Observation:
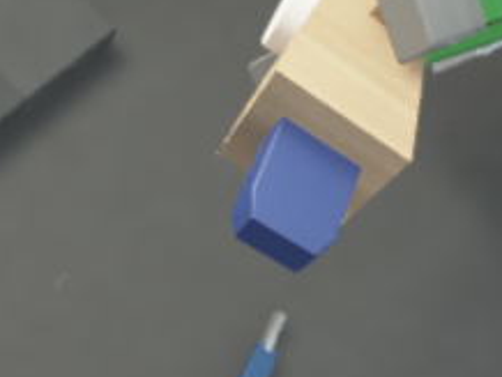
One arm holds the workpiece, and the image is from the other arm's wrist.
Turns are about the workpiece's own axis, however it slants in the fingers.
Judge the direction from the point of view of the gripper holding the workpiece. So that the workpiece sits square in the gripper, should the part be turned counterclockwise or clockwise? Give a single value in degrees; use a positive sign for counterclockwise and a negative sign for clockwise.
+20
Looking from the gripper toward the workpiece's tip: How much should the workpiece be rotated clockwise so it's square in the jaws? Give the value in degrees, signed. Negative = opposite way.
-20
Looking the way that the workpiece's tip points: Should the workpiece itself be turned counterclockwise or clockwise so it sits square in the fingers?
counterclockwise
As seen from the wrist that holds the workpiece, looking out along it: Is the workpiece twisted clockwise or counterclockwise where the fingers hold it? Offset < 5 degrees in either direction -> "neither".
clockwise
